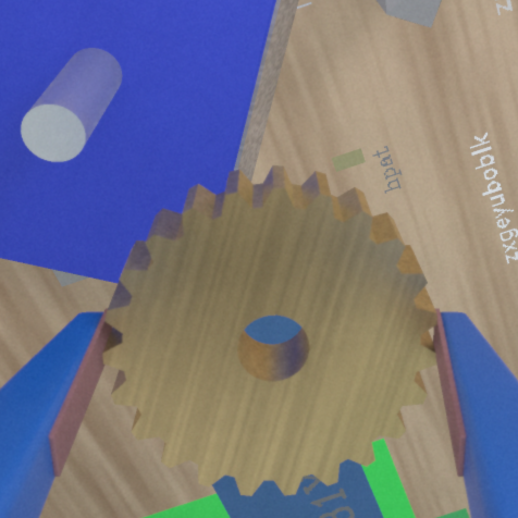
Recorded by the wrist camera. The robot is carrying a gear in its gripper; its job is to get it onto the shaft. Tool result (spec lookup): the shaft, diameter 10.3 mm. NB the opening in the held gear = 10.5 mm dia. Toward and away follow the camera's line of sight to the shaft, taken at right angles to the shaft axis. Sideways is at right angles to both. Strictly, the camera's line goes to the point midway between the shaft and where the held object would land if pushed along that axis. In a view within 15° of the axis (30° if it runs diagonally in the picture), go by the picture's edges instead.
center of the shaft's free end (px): (53, 133)
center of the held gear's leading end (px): (272, 313)
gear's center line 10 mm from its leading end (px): (273, 344)
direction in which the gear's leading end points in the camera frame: [-0.08, -0.21, 0.98]
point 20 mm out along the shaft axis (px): (9, 196)
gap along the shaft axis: 12.9 mm
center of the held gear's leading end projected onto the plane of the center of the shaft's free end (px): (277, 266)
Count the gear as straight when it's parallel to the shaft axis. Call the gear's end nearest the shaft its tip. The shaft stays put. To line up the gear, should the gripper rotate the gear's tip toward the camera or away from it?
Rotate the tip 12° toward the camera.
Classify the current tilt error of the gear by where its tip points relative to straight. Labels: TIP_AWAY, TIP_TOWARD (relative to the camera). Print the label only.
TIP_AWAY
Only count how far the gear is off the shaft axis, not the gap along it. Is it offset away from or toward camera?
Away
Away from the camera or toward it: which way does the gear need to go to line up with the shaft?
toward
